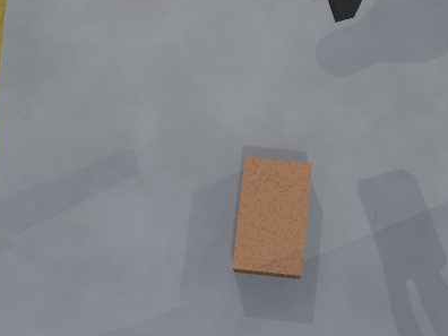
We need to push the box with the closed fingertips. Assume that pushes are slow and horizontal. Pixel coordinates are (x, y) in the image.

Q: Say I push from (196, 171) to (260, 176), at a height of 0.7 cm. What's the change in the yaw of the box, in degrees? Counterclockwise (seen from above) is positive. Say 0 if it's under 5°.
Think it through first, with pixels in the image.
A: In the image, it goes mostly right.
The center of mass is at (272, 219).
The push's line passes above the center of mass.
Pushing right, above the center of mass, turns it clockwise.
Answer: -22
